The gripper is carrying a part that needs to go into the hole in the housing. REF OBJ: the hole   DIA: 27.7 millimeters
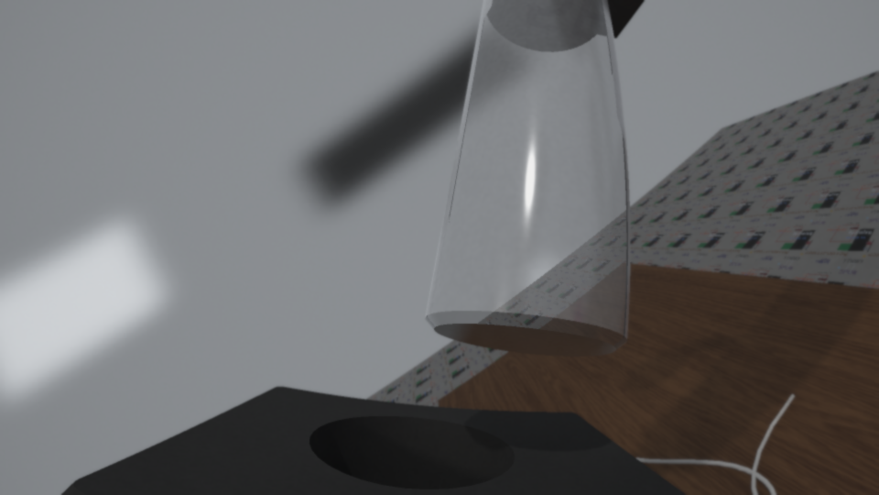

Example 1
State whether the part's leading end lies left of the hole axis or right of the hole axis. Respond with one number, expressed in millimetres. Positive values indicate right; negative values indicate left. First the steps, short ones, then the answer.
Leading end at (524, 343), hole at (412, 444)
Gap along the axis ≈ 15.9 mm
Pushed straight in, it lands at (509, 468)
Its miss has a component of 99.8 px right
Scale that way ≈ 7.82 px/mm
Offset = 99.8 / 7.82 = 12.8 mm
=> 12.8
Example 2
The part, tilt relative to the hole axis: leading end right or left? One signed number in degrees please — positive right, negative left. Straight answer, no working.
-4
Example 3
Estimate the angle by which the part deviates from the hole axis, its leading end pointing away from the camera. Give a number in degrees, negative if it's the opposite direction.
-12
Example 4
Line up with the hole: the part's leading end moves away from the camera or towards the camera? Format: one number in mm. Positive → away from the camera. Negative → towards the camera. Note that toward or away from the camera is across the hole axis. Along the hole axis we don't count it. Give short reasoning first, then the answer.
Leading end at (524, 343), hole at (412, 444)
Gap along the axis ≈ 15.9 mm
Pushed straight in, it lands at (509, 468)
Its miss has a component of 15.2 px towards the camera
Scale that way ≈ 2.74 px/mm
Offset = 15.2 / 2.74 = 5.5 mm
=> 5.5
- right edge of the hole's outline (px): (514, 453)
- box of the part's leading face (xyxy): [434, 323, 615, 356]
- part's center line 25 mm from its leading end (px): (541, 160)
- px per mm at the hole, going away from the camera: 2.6
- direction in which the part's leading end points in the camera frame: [-0.17, 0.93, -0.33]
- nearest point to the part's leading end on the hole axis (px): (422, 331)
